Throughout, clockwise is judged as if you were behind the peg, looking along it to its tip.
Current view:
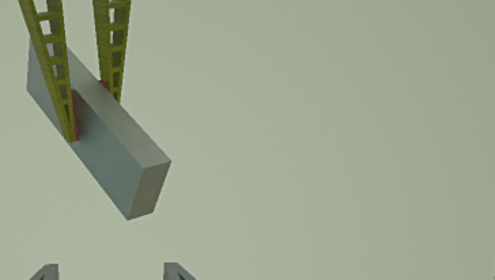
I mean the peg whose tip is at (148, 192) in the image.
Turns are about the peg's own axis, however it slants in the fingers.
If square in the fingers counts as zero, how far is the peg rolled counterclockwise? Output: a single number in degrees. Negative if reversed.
4
